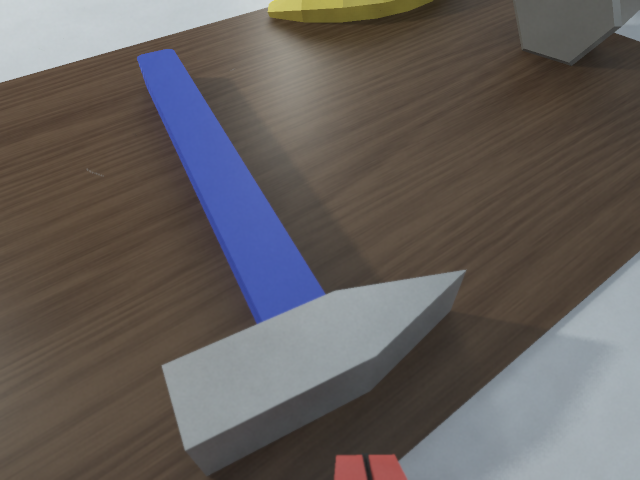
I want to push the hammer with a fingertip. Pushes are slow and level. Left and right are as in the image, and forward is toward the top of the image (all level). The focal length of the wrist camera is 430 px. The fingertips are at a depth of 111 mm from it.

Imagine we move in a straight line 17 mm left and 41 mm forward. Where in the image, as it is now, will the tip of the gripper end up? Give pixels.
(302, 329)

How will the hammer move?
It slides along with almost no turn.

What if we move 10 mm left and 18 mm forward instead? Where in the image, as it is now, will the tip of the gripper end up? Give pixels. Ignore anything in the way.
(325, 400)
